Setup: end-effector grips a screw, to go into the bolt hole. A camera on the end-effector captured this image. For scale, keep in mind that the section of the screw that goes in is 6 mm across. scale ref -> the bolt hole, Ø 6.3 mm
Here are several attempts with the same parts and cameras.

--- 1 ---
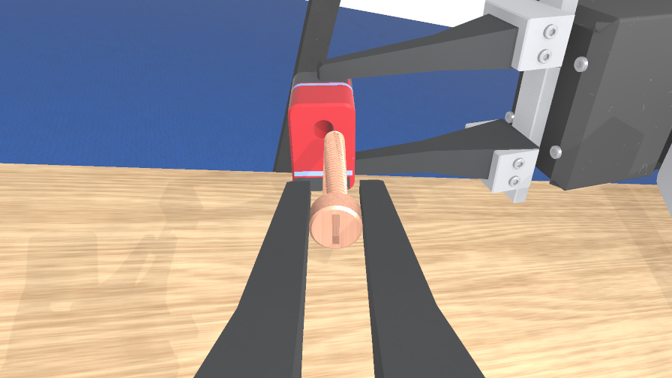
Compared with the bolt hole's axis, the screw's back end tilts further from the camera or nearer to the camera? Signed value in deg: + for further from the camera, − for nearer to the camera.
-2
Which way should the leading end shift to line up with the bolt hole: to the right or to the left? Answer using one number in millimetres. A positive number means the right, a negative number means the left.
-3
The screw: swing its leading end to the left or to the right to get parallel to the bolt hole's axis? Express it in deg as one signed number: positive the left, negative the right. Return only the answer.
0
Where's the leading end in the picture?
[334, 139]
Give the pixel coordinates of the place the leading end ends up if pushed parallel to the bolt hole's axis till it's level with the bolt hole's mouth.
[334, 126]
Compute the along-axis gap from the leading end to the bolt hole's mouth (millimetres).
8 mm

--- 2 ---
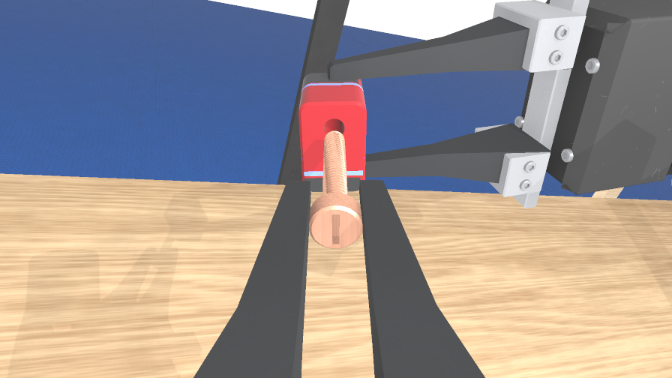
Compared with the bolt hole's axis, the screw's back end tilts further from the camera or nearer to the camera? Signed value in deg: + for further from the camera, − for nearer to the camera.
0
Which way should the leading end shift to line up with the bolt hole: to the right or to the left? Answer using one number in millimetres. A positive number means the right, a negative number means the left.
0
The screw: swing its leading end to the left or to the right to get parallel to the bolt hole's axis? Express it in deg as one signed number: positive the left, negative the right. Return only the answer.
0
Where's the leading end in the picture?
[334, 139]
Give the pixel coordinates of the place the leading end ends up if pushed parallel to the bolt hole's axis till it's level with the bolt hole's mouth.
[334, 128]
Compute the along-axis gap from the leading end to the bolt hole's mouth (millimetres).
8 mm

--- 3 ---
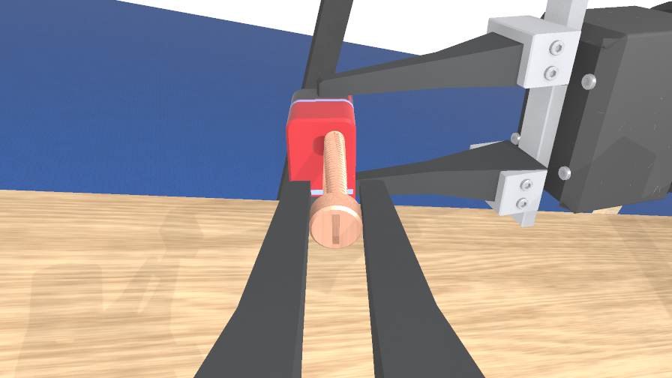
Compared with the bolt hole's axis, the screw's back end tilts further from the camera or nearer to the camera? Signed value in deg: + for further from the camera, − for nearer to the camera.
2
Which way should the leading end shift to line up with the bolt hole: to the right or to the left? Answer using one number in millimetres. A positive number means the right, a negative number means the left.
-3
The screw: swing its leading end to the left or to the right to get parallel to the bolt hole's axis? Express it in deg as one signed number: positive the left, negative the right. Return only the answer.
0
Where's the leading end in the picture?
[334, 139]
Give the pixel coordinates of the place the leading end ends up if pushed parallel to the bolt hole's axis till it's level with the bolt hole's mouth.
[334, 138]
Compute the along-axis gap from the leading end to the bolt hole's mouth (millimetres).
1 mm

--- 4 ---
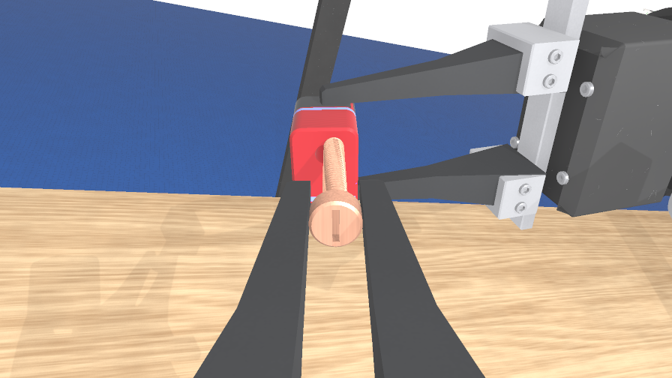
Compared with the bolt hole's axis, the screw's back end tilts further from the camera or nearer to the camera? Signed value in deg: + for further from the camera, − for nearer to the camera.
-3
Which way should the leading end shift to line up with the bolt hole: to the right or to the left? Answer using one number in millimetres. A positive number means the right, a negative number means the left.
-2
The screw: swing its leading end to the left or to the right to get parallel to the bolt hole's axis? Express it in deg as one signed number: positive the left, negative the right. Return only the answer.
0
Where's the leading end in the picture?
[333, 146]
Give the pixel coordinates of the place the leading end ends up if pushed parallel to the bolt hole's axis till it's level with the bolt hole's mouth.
[333, 142]
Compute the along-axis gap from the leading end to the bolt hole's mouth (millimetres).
2 mm

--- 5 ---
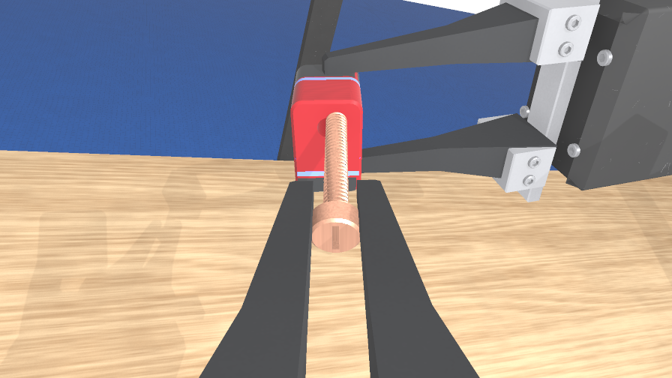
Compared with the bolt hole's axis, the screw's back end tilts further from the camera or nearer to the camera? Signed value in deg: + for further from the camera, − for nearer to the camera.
8
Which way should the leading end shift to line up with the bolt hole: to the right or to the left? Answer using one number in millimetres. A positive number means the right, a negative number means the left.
-2
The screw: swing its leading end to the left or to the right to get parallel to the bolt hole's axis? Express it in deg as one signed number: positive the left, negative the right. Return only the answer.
1
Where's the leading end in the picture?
[336, 120]
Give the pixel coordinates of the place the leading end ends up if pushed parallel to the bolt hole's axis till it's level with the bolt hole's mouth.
[336, 119]
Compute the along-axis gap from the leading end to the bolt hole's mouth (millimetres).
1 mm

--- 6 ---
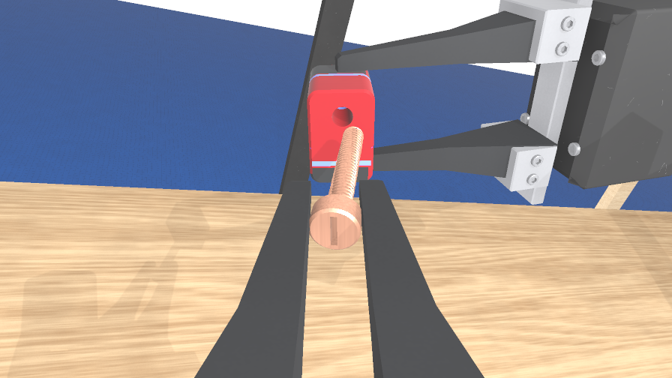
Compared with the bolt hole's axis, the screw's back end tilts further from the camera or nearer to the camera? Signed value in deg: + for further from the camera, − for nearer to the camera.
4
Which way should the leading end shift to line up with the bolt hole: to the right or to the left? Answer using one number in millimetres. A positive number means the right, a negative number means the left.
-3
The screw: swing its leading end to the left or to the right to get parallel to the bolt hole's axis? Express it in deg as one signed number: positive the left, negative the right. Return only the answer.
8
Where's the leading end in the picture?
[353, 135]
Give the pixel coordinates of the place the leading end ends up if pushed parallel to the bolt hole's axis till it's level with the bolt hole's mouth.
[352, 122]
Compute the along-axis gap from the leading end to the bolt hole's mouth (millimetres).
10 mm

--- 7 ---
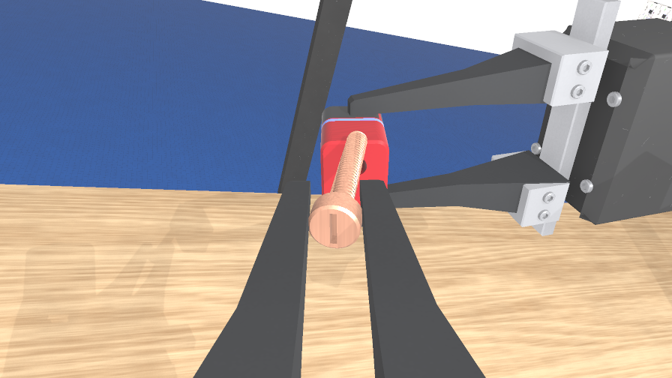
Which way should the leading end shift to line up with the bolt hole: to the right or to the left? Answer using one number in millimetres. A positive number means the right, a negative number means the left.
-1
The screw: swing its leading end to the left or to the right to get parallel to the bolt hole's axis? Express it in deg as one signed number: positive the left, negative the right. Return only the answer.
9
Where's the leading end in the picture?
[357, 139]
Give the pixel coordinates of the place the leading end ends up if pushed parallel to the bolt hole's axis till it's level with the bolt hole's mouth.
[357, 138]
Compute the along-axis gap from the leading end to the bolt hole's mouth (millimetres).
1 mm

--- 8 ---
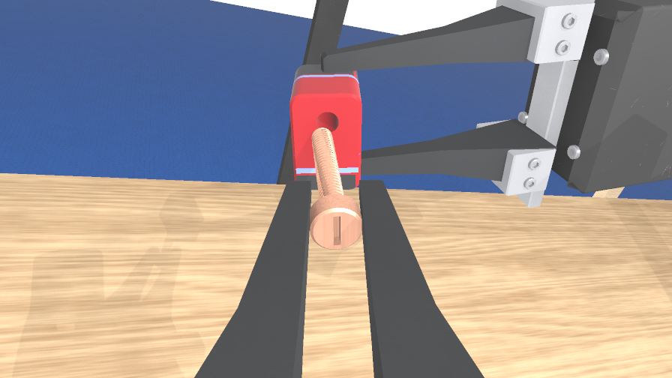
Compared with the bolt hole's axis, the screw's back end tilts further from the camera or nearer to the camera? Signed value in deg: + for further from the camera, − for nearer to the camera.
2
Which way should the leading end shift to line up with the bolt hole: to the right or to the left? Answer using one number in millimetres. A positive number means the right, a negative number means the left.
2
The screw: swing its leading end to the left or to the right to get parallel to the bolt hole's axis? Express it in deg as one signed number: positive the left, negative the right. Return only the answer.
-5
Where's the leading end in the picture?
[321, 136]
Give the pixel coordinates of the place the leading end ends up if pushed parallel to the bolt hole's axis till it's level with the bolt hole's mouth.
[321, 135]
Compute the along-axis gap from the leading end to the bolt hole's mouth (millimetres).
1 mm
